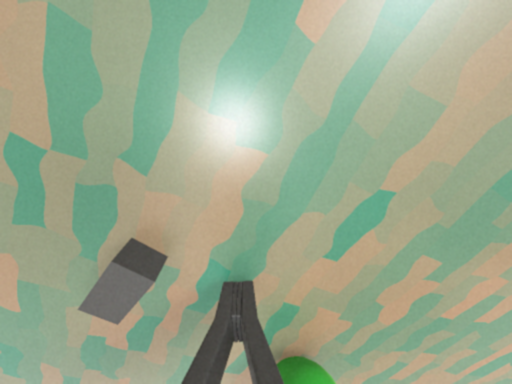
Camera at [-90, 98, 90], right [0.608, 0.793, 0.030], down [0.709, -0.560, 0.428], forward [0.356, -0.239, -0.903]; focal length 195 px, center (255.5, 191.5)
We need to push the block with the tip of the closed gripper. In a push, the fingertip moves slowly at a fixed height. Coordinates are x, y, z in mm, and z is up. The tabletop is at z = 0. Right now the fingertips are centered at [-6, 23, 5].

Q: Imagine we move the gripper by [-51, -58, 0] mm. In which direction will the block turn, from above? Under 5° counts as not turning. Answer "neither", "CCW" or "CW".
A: CW

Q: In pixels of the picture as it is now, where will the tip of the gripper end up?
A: [114, 292]

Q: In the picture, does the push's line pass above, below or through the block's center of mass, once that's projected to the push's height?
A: Below it
